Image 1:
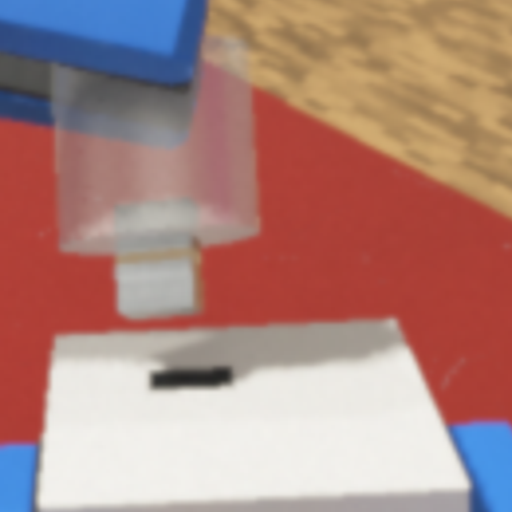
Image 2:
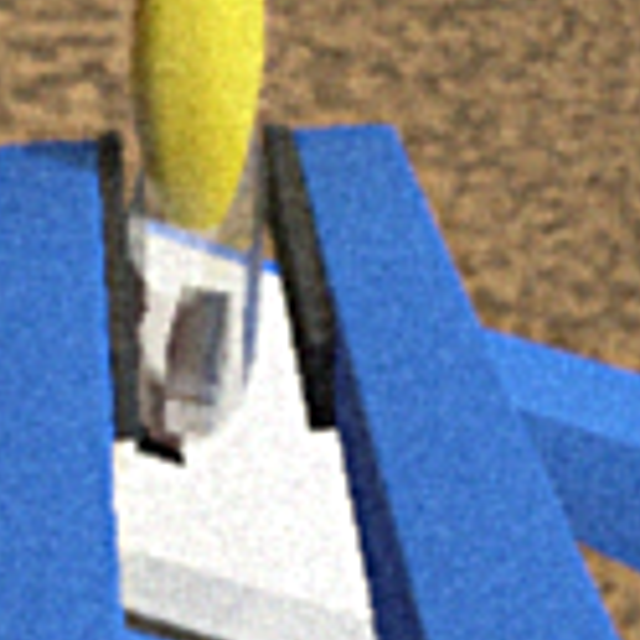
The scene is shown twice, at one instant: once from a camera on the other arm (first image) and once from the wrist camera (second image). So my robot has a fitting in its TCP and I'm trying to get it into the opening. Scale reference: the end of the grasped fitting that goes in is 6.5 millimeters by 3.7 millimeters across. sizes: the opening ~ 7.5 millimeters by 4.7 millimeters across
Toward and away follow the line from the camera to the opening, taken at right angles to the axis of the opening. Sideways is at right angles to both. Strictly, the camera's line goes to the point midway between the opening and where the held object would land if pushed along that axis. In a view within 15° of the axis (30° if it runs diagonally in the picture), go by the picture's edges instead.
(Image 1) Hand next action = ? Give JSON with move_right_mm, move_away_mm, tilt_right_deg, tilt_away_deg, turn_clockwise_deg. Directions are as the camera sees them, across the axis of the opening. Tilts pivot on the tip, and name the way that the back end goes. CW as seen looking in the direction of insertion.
{"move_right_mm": 2.3, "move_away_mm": -0.2, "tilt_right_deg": 0, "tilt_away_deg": -31, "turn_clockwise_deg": -14}

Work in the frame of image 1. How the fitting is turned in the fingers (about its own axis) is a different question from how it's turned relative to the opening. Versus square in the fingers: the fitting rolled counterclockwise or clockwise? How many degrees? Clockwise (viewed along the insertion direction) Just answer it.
Clockwise, 14 degrees

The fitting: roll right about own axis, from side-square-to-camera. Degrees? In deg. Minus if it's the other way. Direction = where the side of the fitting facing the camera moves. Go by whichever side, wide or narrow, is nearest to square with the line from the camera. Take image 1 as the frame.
-14

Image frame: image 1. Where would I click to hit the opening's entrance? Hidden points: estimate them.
(190, 379)

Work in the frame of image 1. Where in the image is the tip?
(161, 313)

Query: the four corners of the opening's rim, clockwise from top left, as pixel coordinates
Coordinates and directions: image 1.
(147, 370), (232, 366), (235, 388), (148, 392)

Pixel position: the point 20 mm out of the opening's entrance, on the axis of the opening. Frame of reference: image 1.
(182, 156)

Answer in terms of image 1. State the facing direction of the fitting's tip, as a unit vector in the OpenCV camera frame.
[0.04, 0.99, -0.16]

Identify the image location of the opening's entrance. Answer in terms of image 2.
(157, 421)

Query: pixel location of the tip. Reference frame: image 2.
(197, 401)

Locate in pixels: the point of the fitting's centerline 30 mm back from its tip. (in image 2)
(197, 123)

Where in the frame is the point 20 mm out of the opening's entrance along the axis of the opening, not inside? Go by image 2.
(295, 273)

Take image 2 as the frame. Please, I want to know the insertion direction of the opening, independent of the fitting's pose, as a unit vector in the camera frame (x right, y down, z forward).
[-0.47, 0.65, 0.60]

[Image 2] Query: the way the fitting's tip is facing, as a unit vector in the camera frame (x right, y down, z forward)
[0.05, 0.73, 0.68]

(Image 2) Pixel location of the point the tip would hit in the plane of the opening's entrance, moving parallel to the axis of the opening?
(156, 445)

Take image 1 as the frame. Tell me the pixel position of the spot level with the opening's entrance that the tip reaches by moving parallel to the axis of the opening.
(164, 379)

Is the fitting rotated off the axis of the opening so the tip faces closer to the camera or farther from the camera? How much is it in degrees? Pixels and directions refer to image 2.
Farther, 20 degrees

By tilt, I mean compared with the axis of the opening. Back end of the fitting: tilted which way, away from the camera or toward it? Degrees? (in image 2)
Toward the camera, 20°
